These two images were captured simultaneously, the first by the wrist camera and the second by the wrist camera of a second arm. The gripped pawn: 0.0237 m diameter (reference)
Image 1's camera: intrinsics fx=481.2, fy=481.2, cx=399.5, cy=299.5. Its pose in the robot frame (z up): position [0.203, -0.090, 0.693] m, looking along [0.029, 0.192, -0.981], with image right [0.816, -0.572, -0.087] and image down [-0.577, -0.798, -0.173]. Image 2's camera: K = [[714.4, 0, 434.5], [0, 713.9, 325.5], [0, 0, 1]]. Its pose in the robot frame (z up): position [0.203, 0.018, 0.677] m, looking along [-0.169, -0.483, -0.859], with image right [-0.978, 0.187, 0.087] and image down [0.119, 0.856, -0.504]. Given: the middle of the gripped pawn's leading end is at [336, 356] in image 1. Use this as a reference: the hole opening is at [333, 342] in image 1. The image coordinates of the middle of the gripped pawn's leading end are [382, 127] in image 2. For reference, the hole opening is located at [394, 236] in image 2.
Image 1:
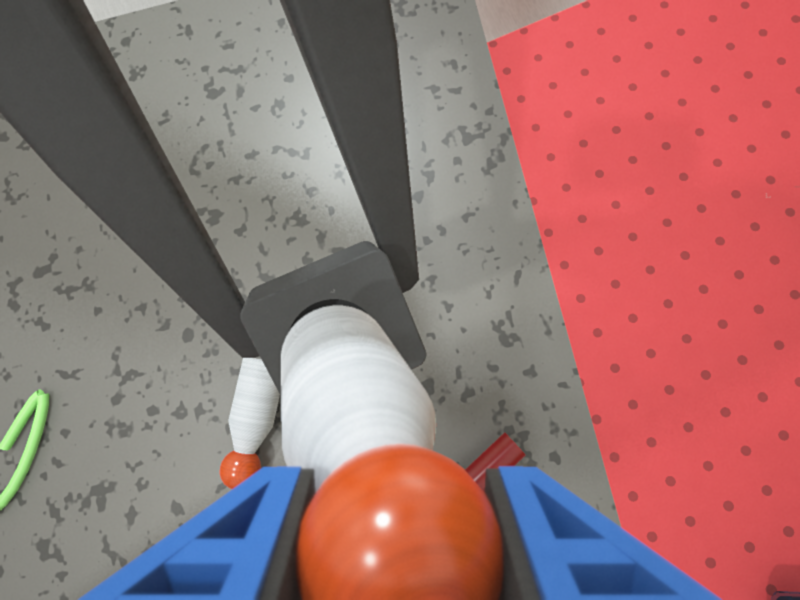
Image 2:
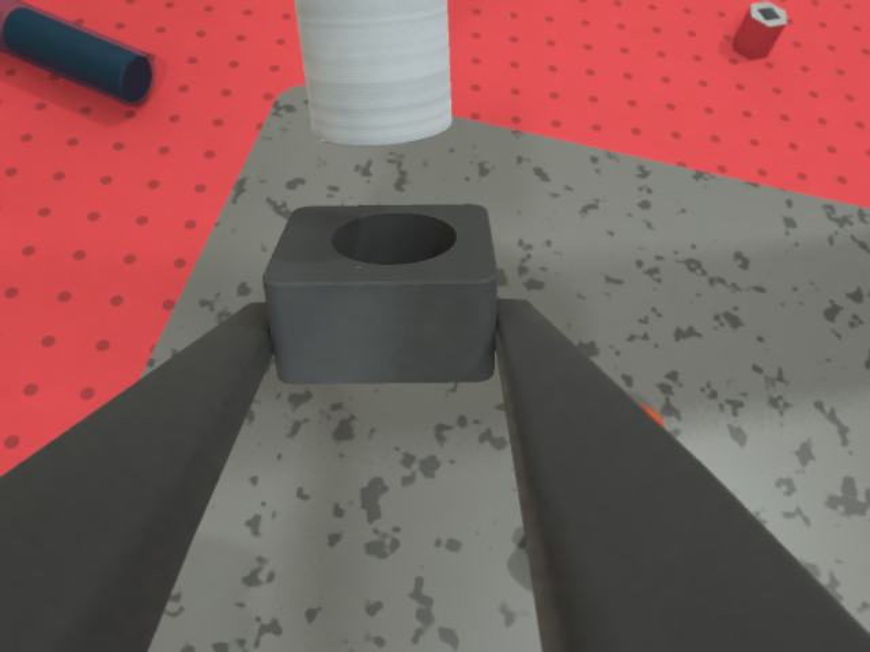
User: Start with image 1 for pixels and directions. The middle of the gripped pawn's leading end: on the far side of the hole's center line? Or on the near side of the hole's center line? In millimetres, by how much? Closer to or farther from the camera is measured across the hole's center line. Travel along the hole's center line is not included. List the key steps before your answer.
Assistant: Image 1: leading end at [336, 356], hole at [333, 342]
Image 2: leading end at [382, 127], hole at [394, 236]
Let g be the gap along the axis, d the offset away from image 1's camera, and s the offset to the right in image 1
s ≈ -0.1 mm
In image 1 it looks 3.2 mm out along the axis: 0.32 g + 0.95 d = 3.2
In image 2 it looks 18.5 mm out along the axis: 0.91 g + 0.39 d + 0.11 s = 18.5
Solving: g = 22.1 mm, d = -4.1 mm
Final answer: near side, 4.1 mm
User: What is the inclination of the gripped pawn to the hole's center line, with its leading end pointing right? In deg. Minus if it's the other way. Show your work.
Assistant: Leading end at [336, 356]
50 mm back along its center line: [382, 496]
If it were straight, that would be at [365, 499]
The difference has a component of 16.4 px right
At about 8.28 px/mm, that's 16.4 / 8.28 = 2.0 mm
Its back end leans asin(2.0 / 50) = 2° that way, so its leading end points left
Final answer: -2
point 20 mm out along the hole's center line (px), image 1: [339, 370]
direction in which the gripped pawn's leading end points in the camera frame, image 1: [-0.24, -0.23, 0.94]
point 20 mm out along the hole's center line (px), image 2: [389, 133]
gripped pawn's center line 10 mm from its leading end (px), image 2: [377, 66]
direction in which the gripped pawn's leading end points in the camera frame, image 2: [0.05, 0.86, 0.51]
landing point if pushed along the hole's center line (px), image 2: [388, 246]
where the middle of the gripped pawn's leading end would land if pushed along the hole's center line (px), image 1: [329, 327]
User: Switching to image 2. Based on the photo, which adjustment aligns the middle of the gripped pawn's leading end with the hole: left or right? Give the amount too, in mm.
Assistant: right, 1.1 mm
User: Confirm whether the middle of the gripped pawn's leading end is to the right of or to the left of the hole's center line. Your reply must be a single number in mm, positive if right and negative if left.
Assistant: -1.1
